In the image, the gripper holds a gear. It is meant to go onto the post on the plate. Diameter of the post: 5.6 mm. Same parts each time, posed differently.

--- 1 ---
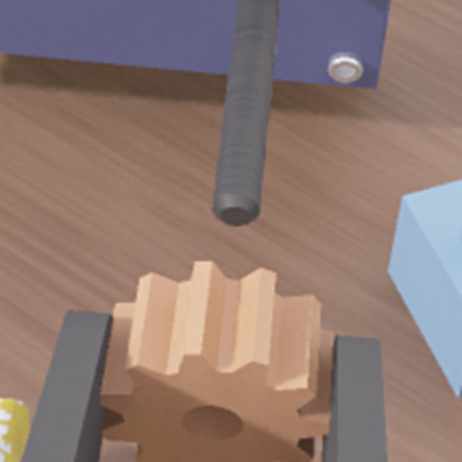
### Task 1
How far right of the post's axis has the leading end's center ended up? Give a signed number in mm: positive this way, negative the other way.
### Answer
0.0

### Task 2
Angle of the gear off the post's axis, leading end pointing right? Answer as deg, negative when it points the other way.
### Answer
0

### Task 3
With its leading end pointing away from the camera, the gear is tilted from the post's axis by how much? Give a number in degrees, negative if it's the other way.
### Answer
0
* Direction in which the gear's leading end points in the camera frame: [0.05, -0.64, 0.77]

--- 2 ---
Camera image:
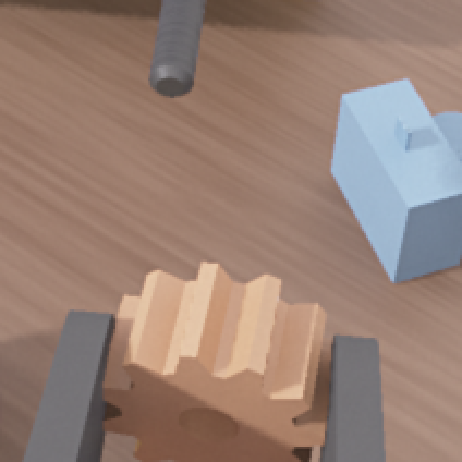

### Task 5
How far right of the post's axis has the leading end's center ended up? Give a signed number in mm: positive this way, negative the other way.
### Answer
+10.4

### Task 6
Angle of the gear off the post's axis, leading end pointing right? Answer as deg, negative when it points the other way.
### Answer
+5

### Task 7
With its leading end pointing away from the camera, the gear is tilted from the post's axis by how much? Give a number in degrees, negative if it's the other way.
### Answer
-2
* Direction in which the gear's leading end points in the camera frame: [0.15, -0.65, 0.74]

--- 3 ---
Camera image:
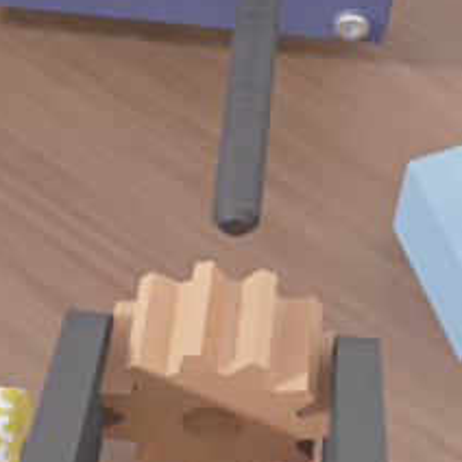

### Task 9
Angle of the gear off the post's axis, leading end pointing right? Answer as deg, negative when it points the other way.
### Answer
+1

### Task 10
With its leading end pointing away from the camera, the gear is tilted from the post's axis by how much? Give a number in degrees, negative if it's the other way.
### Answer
+7
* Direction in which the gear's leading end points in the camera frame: [0.07, -0.65, 0.76]

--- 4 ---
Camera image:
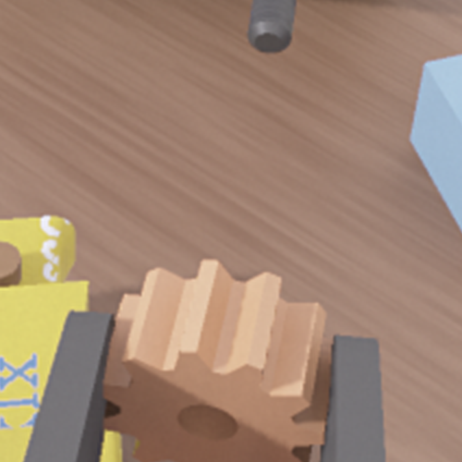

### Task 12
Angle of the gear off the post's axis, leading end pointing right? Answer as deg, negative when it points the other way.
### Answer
+4
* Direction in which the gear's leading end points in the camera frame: [0.15, -0.63, 0.76]

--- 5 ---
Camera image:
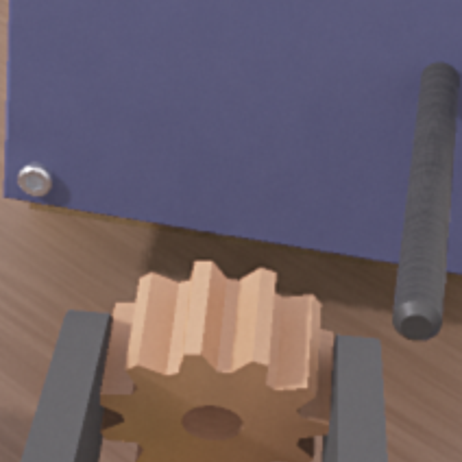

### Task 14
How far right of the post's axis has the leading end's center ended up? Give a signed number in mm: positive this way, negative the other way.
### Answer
-20.8

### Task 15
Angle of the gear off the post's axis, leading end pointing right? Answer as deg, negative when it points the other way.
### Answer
-6

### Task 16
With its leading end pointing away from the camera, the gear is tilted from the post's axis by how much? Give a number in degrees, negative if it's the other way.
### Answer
-14
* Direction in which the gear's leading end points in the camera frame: [0.05, -0.64, 0.77]

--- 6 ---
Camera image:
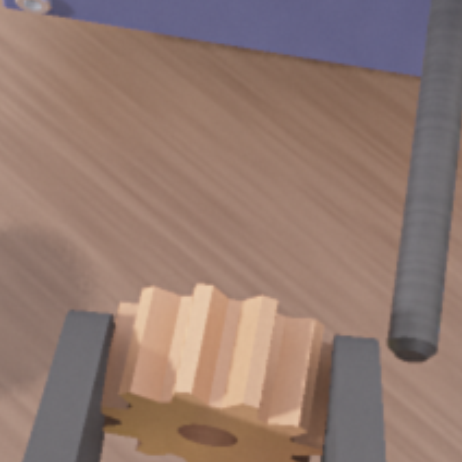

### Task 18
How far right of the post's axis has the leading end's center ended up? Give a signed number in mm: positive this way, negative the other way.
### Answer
-19.9

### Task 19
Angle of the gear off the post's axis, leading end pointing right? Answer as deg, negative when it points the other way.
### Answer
0

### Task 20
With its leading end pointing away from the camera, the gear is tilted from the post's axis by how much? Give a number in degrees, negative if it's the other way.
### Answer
0
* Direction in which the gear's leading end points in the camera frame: [0.15, -0.80, 0.59]

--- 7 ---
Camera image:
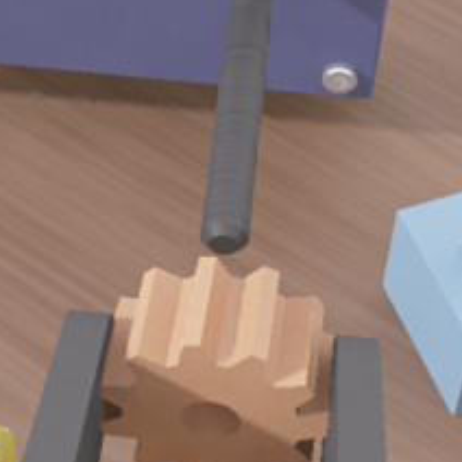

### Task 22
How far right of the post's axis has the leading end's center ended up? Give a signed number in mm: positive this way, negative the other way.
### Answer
+1.3

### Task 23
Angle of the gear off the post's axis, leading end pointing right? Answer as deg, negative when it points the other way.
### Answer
+3

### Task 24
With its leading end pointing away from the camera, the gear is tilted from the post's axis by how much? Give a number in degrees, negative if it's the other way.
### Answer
+3
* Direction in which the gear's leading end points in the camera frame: [0.10, -0.61, 0.79]
